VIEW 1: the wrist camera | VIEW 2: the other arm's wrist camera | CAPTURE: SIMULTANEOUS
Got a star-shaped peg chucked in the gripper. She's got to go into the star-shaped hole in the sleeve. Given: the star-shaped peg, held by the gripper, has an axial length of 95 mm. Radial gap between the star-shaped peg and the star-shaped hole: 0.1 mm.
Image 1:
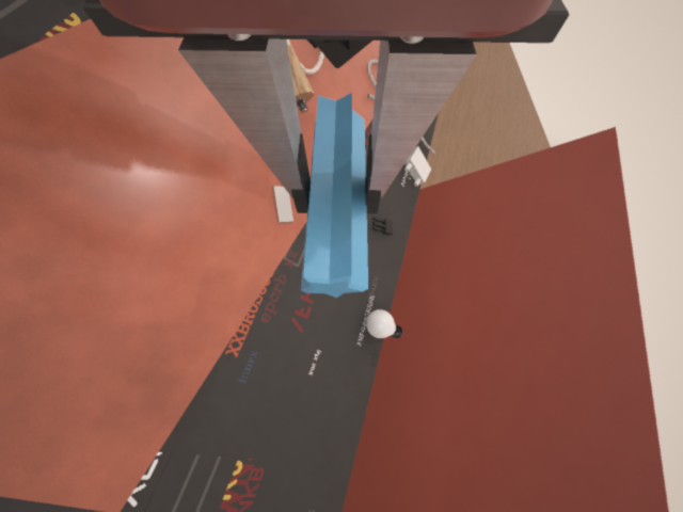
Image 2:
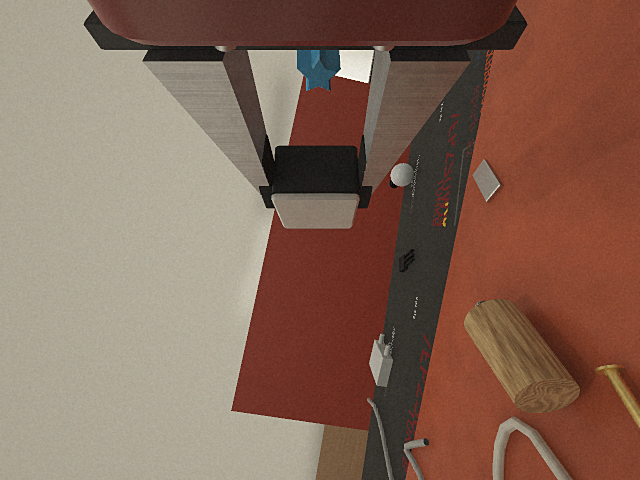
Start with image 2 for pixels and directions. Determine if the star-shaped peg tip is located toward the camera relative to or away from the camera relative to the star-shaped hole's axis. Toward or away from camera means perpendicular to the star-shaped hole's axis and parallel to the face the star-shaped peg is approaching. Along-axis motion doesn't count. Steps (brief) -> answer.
Image 2: tip at (319, 77), star-shaped hole at (317, 168)
Image 1: tip at (338, 112), star-shaped hole at (340, 27)
Let g be the gap along the axis, d the offset away from image 2's camera, and s the offset to the right in image 2
s ≈ 0.3 mm
In image 2 it looks 54.7 mm out along the axis: 0.83 g - 0.55 d = 54.7
In image 1 it looks 34.2 mm out along the axis: 0.47 g + 0.59 d + 0.66 s = 34.2
Solving: g = 68.1 mm, d = 3.4 mm
Answer: away
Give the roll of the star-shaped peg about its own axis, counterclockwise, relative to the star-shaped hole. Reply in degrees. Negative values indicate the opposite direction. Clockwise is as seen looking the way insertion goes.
-15
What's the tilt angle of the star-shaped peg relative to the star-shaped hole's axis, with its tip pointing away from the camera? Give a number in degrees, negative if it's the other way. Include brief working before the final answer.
Tip at (319, 77)
10 mm back along its center line: (318, 65)
If it were straight, that would be at (319, 65)
The difference has a component of 0.1 px toward the camera
At about 1.5 px/mm, that's 0.1 / 1.5 = 0.1 mm
Its back end leans asin(0.1 / 10) = 1° that way, so its tip points away from the camera
Answer: 1
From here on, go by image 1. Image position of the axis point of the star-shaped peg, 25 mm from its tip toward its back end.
(337, 149)
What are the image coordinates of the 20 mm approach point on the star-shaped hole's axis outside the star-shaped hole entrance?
(338, 48)
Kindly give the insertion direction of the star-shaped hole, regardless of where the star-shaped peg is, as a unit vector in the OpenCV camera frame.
[0.04, -0.92, 0.39]
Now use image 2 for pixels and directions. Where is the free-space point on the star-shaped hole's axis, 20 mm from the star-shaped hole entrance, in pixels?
(317, 136)
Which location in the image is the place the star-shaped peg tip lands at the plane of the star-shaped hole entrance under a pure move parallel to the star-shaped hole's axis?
(317, 171)
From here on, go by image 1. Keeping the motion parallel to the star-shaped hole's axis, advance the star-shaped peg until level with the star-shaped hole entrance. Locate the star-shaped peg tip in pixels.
(343, 32)
